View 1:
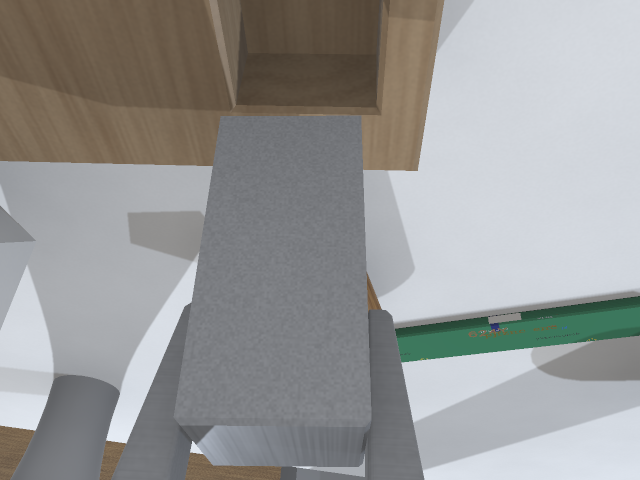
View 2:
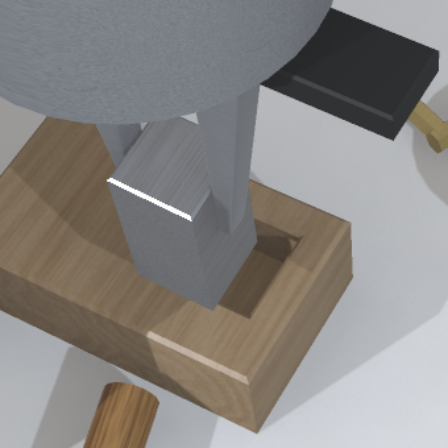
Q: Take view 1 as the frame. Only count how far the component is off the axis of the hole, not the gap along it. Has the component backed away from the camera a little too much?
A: Yes
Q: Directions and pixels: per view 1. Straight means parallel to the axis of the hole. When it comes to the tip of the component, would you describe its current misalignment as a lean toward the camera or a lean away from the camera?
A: Toward
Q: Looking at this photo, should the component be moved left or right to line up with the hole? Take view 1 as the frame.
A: It should be moved left.
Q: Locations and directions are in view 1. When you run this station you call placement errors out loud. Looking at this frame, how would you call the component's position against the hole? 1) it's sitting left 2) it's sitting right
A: 2
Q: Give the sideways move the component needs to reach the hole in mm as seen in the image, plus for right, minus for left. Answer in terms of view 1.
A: -1.2 mm
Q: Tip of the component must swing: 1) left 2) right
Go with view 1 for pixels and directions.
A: 2
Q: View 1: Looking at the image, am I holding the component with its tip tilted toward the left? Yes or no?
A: Yes
